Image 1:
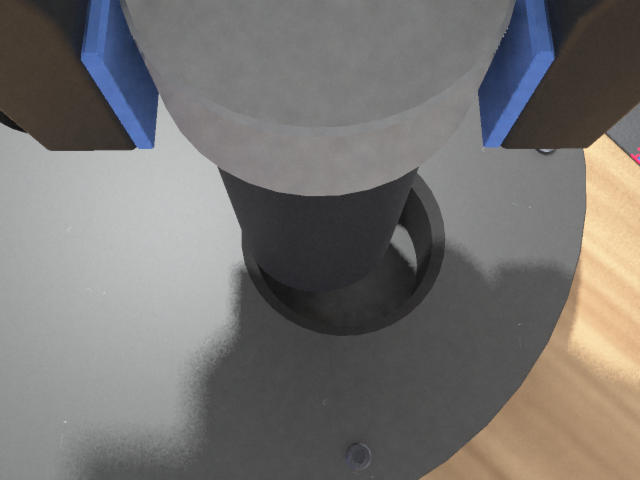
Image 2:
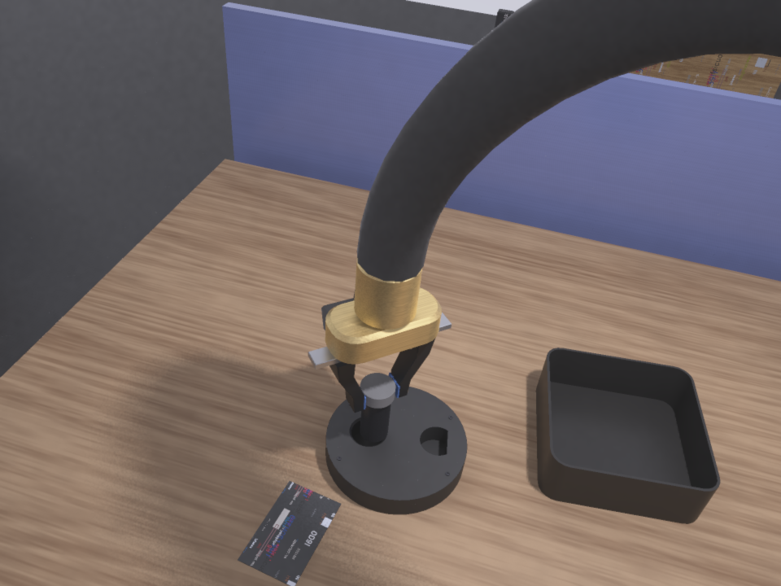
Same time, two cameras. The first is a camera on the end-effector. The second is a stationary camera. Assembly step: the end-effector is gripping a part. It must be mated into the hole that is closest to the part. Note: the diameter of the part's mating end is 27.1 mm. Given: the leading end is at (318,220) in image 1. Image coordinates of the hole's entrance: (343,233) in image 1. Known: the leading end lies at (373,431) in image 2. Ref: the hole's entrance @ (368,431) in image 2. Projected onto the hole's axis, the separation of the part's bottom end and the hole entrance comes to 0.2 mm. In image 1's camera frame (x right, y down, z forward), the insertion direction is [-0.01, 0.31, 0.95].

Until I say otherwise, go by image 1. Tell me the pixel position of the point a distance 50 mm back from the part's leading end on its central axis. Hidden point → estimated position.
(318,62)
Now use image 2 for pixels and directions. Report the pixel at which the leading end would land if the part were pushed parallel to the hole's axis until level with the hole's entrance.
(373,431)
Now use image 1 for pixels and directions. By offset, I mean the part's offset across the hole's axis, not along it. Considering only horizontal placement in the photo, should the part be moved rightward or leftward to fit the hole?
It should be moved rightward.
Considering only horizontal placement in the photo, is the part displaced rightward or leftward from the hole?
It's displaced leftward.
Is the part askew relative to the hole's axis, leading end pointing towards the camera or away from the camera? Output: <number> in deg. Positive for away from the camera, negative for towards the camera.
0
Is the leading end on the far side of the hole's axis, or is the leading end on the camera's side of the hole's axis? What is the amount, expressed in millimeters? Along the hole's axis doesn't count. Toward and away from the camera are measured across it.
Far side, 2.3 mm
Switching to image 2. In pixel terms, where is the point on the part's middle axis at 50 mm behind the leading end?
(376,397)
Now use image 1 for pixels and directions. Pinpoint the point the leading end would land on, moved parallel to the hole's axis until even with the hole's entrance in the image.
(318,220)
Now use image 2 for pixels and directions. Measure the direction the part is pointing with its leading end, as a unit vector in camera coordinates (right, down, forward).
[-0.07, 0.77, 0.63]
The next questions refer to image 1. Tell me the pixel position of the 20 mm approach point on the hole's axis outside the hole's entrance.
(347,192)
